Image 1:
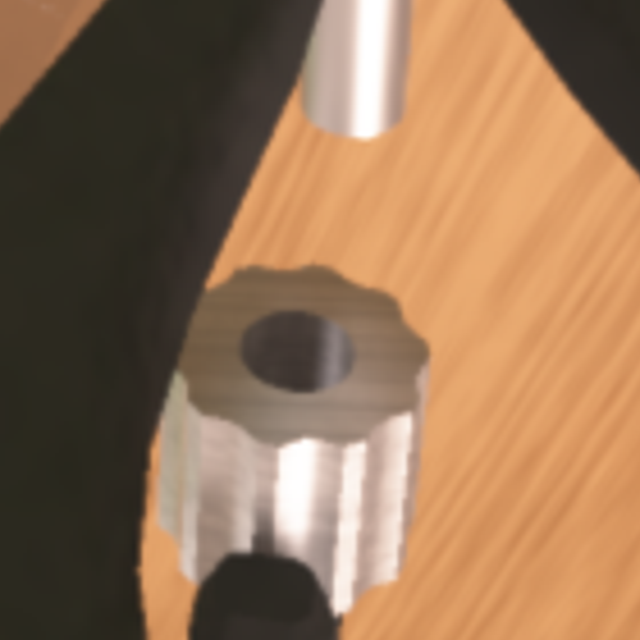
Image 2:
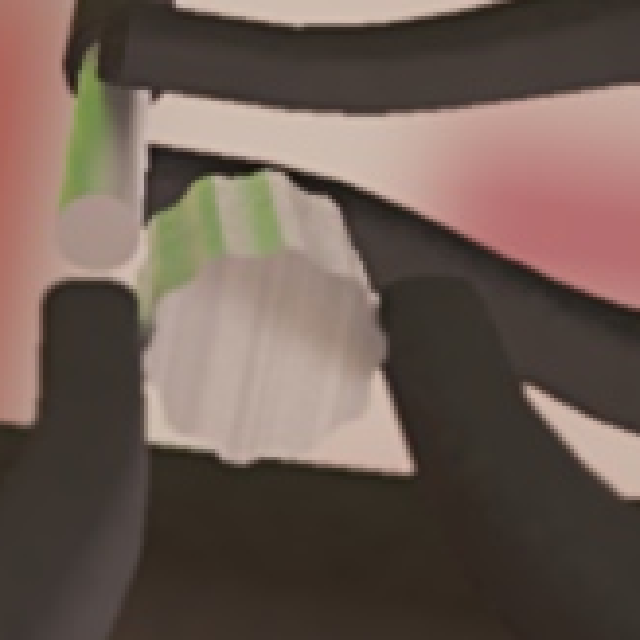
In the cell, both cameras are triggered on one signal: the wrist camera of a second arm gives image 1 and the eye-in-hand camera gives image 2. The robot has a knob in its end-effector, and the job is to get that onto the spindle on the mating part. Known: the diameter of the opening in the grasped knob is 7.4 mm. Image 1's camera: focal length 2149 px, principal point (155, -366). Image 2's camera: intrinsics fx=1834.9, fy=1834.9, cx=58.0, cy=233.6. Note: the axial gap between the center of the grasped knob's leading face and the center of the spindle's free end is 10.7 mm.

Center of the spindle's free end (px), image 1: (352, 101)
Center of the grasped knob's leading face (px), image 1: (297, 350)
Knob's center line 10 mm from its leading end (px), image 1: (288, 470)
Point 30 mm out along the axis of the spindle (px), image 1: (335, 430)
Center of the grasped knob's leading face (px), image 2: (246, 272)
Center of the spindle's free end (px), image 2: (97, 234)
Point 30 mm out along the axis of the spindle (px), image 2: (74, 423)
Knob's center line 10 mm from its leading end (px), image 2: (258, 332)
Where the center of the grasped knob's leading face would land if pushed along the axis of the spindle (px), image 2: (243, 214)
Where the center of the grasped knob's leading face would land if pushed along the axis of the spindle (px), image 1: (302, 220)
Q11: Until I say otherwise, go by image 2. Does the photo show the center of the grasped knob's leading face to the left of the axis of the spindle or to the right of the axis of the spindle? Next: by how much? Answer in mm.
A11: Right, 11.8 mm
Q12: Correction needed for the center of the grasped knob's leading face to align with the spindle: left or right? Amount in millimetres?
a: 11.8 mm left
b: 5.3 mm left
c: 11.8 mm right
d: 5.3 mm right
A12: a
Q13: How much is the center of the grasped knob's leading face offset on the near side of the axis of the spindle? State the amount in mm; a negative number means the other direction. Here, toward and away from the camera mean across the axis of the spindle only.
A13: 2.2
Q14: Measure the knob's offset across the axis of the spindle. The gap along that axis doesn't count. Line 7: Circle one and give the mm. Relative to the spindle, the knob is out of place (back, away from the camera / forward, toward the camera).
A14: Forward, toward the camera, 2.2 mm
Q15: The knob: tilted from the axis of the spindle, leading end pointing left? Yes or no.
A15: Yes
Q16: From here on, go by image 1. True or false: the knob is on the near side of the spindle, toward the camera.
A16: True
